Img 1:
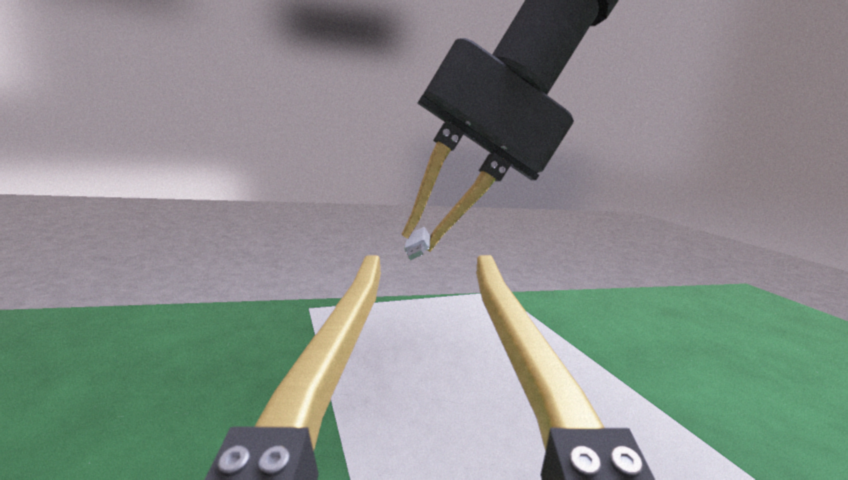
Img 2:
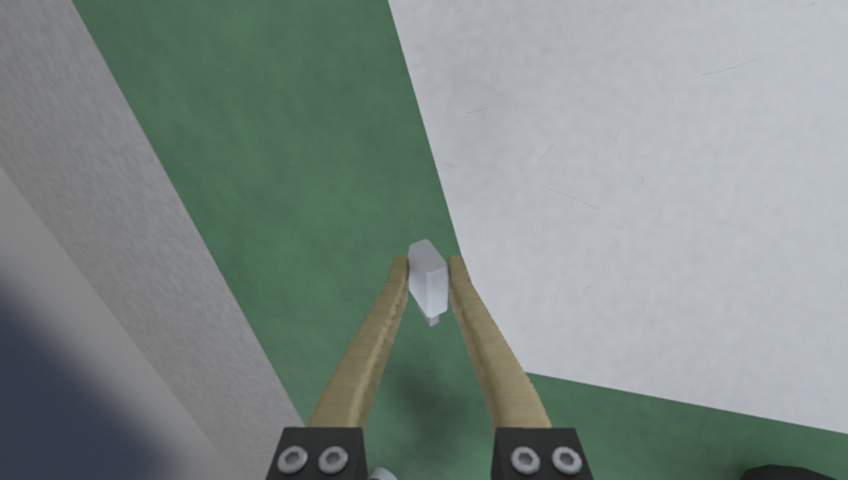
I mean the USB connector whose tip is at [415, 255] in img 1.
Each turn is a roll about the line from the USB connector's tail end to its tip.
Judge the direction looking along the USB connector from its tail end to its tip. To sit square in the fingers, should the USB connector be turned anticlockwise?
no
